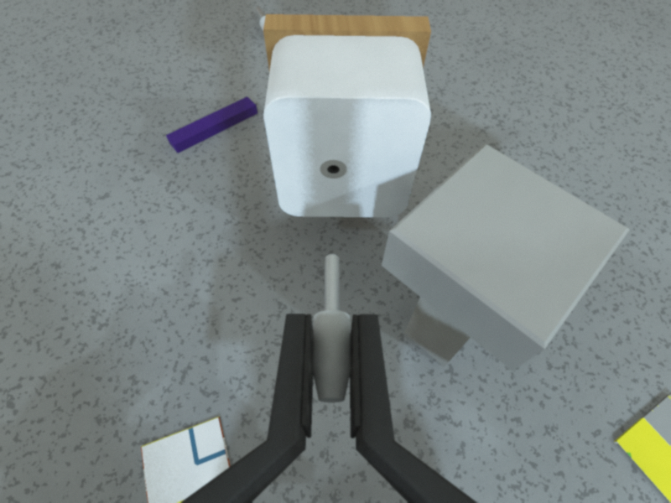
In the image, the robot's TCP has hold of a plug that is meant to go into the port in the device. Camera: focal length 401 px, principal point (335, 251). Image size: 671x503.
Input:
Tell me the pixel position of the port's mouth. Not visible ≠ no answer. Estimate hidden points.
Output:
(333, 169)
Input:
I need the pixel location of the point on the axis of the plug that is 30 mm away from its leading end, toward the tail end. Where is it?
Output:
(331, 363)
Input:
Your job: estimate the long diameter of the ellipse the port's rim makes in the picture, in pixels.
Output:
12 px
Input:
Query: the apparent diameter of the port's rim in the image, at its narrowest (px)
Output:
9 px
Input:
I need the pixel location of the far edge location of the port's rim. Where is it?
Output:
(333, 173)
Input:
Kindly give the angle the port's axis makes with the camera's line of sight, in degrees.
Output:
47°
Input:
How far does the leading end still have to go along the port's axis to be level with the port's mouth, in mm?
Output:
40.9 mm
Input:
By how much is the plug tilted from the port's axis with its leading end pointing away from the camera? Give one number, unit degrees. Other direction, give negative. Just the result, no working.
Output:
-1
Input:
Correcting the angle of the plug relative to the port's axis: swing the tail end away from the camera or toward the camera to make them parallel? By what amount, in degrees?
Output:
Toward, 1°
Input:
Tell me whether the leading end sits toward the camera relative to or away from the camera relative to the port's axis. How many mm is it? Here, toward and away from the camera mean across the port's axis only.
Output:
Toward, 8.9 mm
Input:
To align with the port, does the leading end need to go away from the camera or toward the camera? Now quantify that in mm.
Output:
Away, 8.9 mm
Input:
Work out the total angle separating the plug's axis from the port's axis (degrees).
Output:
1°
